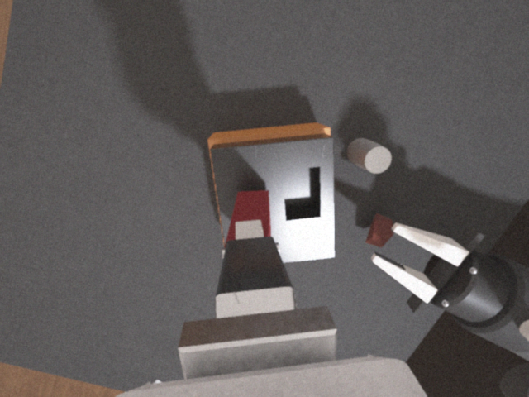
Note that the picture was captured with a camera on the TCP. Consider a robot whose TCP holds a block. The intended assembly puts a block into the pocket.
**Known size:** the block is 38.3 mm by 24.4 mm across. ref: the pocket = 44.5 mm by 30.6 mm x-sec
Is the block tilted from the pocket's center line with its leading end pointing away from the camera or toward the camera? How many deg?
Toward, 4.5 degrees
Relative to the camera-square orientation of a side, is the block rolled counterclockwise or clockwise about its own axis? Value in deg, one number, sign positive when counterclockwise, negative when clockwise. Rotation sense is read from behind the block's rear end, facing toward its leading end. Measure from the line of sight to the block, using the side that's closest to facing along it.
9.2
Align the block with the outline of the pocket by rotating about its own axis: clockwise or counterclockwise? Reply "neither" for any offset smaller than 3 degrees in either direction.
neither
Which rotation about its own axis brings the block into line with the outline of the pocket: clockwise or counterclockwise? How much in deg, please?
Counterclockwise, 1.6 degrees
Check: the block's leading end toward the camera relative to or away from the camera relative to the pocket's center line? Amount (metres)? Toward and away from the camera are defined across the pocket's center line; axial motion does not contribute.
Away, 0.001 m
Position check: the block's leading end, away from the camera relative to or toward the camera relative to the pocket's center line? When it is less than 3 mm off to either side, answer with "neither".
neither
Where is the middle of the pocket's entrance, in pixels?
(302, 194)
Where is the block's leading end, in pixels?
(255, 212)
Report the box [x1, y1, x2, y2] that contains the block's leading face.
[238, 190, 270, 232]
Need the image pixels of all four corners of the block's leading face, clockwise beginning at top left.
(238, 192), (268, 190), (270, 231), (243, 232)
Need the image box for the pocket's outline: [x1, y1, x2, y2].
[282, 166, 321, 221]
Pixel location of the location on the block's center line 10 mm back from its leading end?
(254, 218)
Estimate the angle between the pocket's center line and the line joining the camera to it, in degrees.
21.6 degrees
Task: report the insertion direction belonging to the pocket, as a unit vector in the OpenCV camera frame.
[-0.06, -0.33, 0.94]
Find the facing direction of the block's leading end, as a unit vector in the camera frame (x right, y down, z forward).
[0.02, -0.43, 0.90]
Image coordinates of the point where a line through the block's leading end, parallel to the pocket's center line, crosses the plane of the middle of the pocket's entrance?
(255, 210)
